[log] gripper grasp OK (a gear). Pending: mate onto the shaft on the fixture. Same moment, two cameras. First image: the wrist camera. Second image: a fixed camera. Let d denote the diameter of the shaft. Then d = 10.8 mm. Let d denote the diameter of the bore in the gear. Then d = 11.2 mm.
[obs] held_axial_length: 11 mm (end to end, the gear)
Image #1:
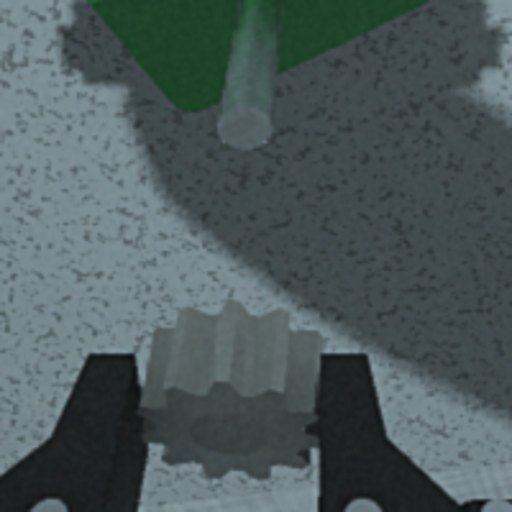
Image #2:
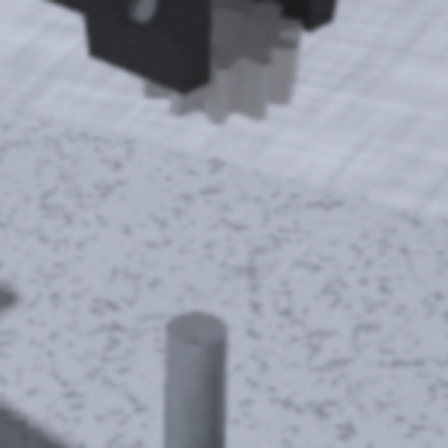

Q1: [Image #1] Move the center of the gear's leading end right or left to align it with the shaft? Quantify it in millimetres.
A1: left, 3.6 mm
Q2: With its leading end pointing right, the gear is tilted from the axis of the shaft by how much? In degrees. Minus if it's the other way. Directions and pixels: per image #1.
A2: +1
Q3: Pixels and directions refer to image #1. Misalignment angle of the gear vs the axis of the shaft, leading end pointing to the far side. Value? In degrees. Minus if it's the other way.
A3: -7
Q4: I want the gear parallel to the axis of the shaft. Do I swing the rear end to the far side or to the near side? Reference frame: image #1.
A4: near side
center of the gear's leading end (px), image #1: [240, 353]
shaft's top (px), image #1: [244, 130]
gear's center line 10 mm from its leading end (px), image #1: [231, 428]
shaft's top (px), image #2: [196, 325]
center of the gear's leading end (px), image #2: [216, 81]
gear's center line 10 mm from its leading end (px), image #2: [221, 30]
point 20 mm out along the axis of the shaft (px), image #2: [198, 223]
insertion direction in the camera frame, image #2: [0.05, 0.86, 0.52]
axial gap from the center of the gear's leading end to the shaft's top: 45.7 mm
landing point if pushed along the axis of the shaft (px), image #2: [211, 318]
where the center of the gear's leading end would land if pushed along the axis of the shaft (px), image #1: [262, 131]
